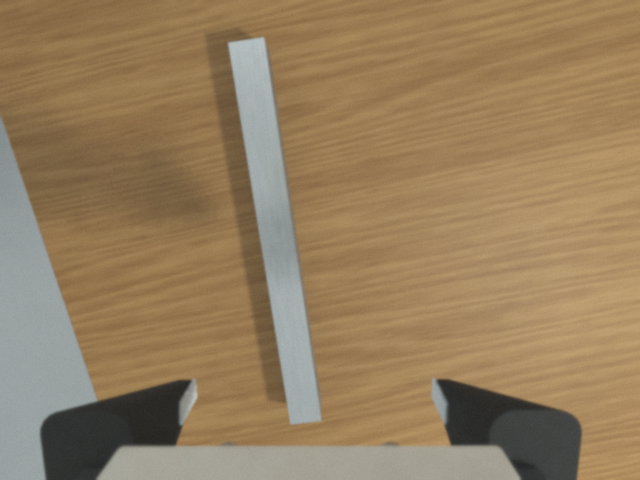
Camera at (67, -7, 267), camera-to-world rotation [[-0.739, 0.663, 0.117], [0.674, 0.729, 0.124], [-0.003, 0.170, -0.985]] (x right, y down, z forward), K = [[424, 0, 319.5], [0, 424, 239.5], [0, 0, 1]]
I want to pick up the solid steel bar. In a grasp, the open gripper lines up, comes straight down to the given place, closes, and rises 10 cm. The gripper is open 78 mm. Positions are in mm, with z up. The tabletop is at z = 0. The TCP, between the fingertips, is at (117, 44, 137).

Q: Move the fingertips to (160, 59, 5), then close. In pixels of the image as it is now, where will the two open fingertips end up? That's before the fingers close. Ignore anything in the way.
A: (225, 340) and (344, 339)

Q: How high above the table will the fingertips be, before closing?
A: 5 mm

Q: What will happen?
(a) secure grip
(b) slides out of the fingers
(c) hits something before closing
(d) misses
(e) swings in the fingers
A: e

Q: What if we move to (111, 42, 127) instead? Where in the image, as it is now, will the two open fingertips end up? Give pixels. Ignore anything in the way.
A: (211, 357) and (432, 356)

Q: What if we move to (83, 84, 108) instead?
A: (348, 365) and (543, 365)

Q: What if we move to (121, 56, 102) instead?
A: (234, 370) and (421, 369)

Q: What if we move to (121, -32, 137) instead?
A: (14, 227) and (264, 226)

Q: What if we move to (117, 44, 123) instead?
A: (208, 367) and (421, 367)

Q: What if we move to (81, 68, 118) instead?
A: (325, 345) and (535, 344)

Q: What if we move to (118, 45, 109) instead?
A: (215, 354) and (412, 353)

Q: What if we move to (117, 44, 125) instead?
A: (204, 370) and (422, 369)
